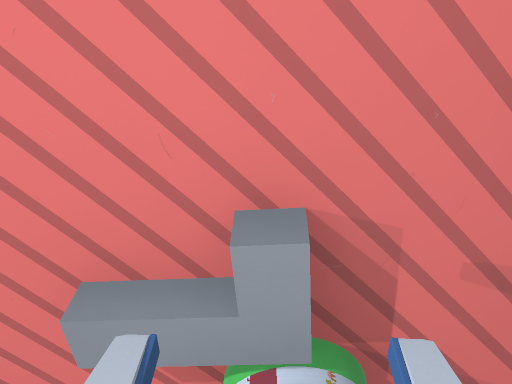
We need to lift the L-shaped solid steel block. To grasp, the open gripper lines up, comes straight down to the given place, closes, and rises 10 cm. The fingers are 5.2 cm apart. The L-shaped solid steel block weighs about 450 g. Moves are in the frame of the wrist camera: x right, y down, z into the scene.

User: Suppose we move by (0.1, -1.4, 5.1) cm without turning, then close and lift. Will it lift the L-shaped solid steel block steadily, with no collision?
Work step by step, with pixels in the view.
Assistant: Open fingertips: (195, 249) and (346, 250)
Their height above the table: 0.7 cm
Way in: clear.
The fingers overlap it by 1.3 cm from their tips.
Width at the pads: 2.4 cm
Once gripped, the pads press on it head-on.
Weight: about 450 g
Center of mass: (211, 307), 3.3 cm horizontally from the middle of where it's gripped
The pads can hold that.
Answer: Yes.
